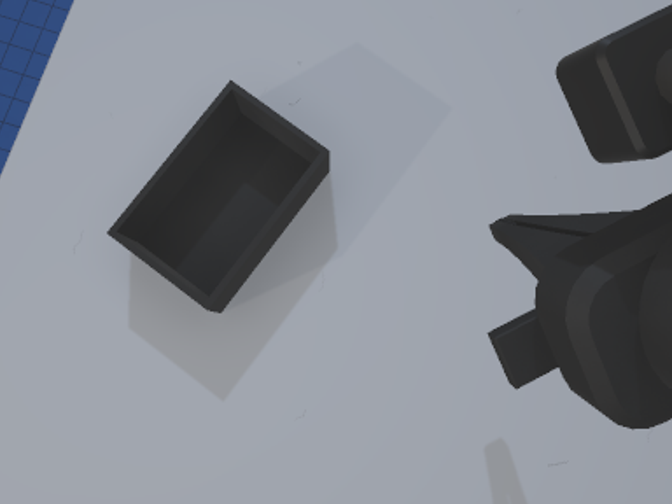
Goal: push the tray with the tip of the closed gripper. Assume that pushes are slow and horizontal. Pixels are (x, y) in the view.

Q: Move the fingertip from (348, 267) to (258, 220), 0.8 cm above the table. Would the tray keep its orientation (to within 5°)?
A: Yes.
